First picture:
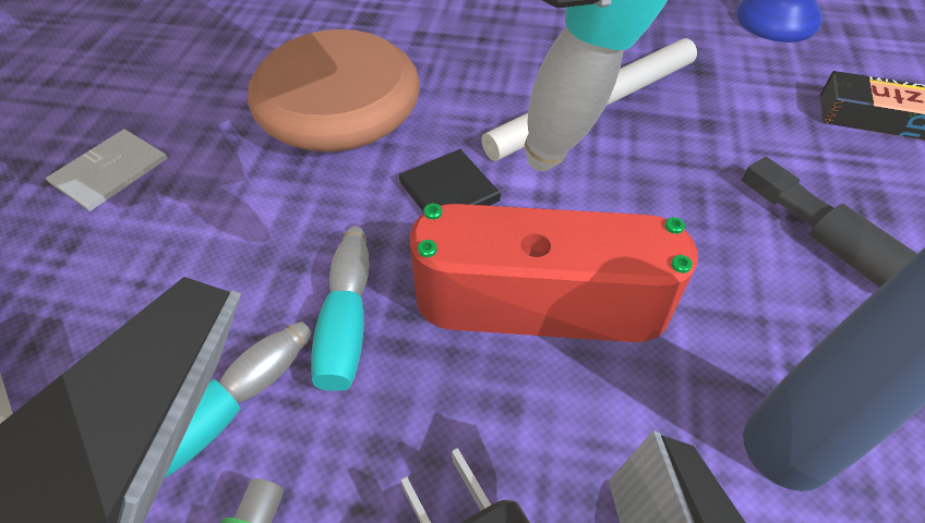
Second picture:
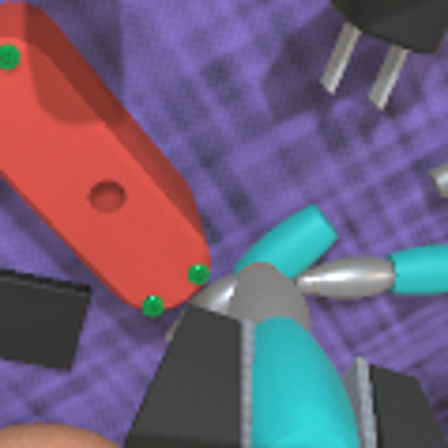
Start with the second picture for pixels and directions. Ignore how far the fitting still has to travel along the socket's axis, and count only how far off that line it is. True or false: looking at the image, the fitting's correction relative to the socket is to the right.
False
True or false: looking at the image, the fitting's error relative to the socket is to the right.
True
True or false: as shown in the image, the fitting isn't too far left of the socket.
True
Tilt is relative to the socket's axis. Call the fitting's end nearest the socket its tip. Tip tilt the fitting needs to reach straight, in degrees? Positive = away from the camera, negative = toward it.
-12°
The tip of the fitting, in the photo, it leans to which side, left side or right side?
right
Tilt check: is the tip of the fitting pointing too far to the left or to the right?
right
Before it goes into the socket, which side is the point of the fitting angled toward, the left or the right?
It's angled toward the right.
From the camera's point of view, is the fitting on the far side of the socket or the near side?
The near side
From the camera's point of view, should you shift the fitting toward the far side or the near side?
The far side
